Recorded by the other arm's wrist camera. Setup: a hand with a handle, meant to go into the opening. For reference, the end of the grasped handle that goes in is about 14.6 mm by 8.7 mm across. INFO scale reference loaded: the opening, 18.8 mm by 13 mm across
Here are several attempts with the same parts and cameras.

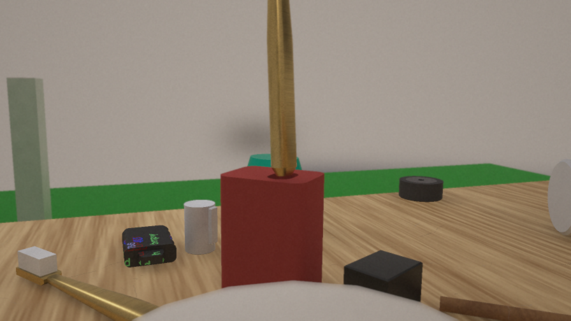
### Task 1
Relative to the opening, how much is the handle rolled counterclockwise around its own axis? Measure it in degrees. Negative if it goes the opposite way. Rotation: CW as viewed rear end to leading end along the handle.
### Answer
-9
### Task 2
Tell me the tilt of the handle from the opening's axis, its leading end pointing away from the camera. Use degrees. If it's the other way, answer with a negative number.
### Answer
-6
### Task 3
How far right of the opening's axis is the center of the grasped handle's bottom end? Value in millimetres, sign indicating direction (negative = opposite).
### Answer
0.6
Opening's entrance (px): (283, 175)
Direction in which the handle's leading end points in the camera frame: [0.03, 1.00, 0.05]

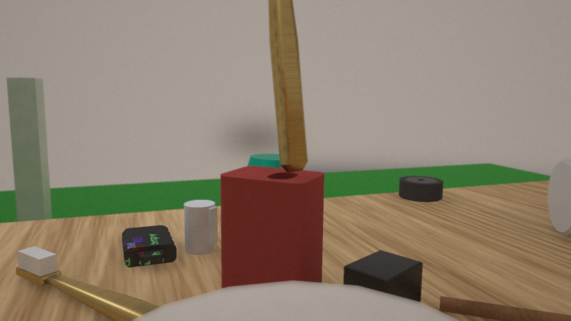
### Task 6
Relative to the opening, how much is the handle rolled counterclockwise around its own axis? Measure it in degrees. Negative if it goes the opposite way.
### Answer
-32
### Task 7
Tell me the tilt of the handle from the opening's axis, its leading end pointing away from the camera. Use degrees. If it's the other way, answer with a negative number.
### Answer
-2
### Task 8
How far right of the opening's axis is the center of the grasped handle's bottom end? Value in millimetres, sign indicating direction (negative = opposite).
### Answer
5.6
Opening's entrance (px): (283, 175)
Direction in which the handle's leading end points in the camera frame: [0.08, 0.99, 0.10]

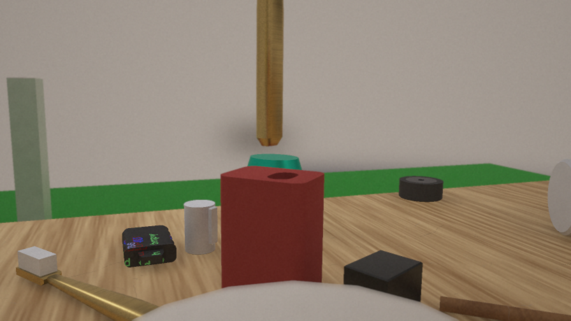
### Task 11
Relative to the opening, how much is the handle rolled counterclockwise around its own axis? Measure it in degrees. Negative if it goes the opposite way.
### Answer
-13
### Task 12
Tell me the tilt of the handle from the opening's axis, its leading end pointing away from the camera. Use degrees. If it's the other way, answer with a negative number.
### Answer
0
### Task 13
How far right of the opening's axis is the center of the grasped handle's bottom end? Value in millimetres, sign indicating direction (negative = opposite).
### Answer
-6.7
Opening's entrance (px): (283, 175)
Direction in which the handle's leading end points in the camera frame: [-0.01, 0.99, 0.15]

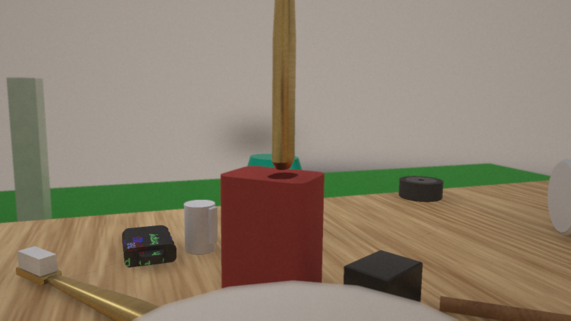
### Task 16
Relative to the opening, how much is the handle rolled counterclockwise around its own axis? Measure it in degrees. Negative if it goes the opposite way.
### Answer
0
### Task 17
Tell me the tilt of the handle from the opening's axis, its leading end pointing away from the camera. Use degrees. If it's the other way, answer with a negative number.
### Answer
0
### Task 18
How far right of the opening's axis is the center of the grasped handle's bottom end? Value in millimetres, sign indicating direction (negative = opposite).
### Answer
0.0
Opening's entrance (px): (283, 175)
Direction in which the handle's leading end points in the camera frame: [-0.01, 0.99, 0.15]

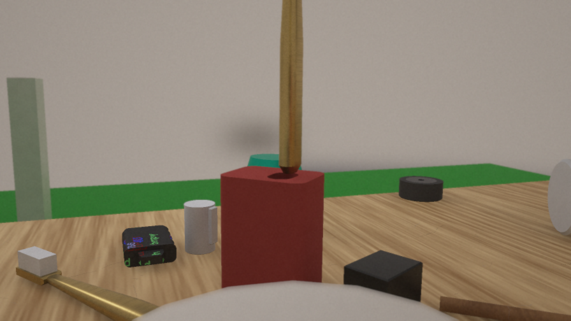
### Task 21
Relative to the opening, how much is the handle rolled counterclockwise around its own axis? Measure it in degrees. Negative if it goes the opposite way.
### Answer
0
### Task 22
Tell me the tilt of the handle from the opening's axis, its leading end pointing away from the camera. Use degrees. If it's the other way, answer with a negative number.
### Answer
0
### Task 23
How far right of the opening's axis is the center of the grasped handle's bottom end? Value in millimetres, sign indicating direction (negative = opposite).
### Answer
3.5
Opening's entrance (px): (283, 175)
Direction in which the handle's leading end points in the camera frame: [-0.01, 0.99, 0.15]

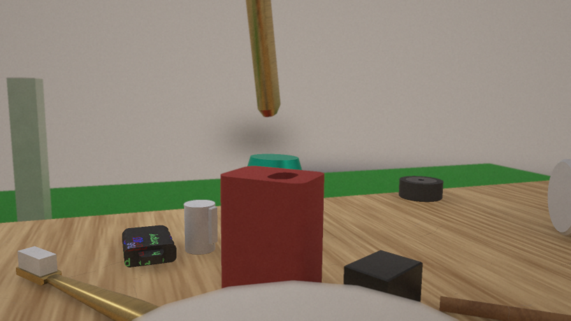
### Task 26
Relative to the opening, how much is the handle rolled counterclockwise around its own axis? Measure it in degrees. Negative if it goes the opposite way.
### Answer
4
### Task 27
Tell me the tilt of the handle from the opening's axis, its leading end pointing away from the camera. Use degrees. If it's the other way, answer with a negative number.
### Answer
11
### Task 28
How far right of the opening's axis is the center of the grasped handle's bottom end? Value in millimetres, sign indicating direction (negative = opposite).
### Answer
-6.5
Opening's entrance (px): (283, 175)
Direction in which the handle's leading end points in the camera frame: [0.09, 0.94, 0.33]
